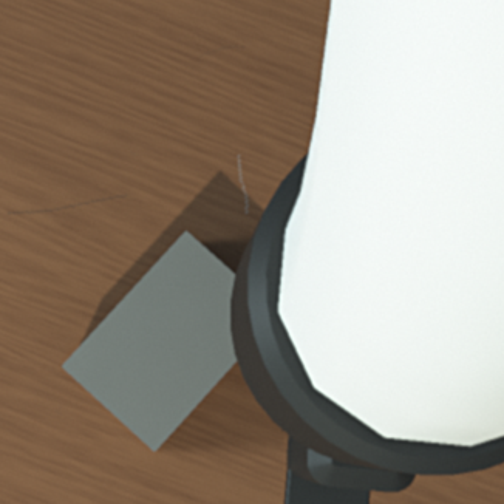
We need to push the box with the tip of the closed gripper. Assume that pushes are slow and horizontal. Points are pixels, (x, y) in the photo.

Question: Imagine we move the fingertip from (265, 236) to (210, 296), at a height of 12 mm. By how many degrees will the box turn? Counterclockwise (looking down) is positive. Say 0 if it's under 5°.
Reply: 0
